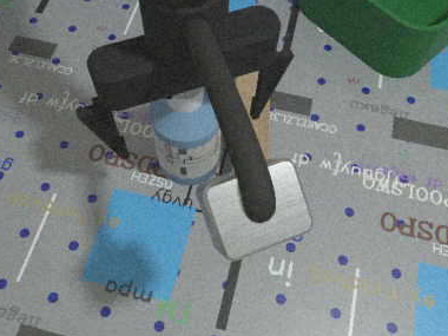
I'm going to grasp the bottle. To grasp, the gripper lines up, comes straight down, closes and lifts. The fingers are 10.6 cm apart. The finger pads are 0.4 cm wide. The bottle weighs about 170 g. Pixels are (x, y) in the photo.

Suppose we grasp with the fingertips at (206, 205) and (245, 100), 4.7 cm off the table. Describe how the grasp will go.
The fingers miss it, and close on air.
